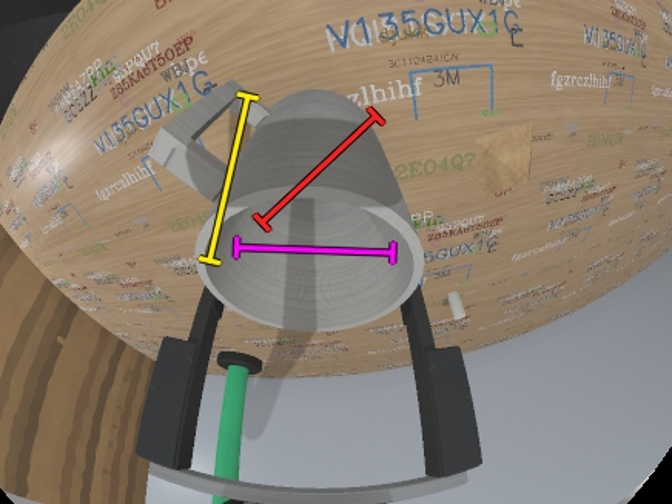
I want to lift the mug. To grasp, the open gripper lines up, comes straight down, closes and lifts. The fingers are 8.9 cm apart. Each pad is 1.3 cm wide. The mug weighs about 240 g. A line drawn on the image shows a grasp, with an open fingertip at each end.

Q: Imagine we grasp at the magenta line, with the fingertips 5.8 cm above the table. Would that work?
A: No
